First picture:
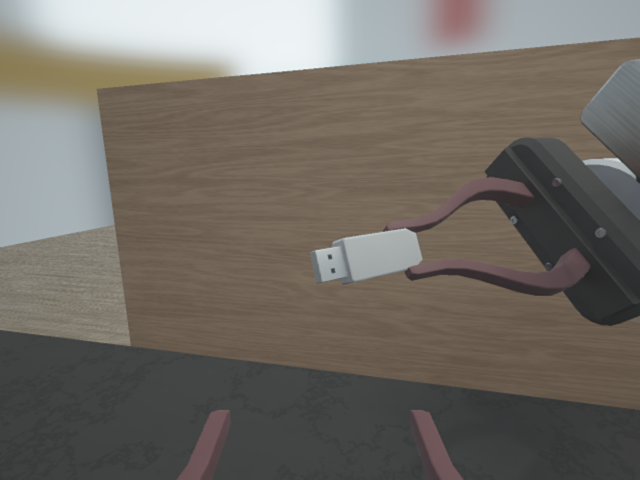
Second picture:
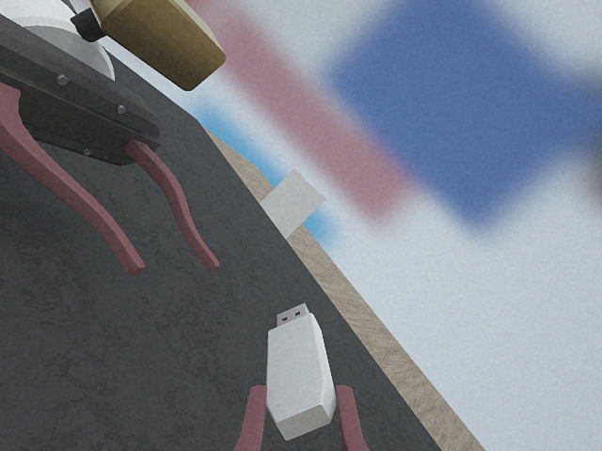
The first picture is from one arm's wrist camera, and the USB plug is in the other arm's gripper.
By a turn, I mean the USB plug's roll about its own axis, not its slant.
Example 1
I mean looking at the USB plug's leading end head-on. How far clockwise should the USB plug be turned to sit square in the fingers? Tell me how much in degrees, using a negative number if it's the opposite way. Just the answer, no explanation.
-24

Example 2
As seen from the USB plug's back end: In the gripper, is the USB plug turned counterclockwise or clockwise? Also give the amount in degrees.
Counterclockwise, 24 degrees

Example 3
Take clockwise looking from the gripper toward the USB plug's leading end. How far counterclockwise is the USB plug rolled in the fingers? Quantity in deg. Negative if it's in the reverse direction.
+24
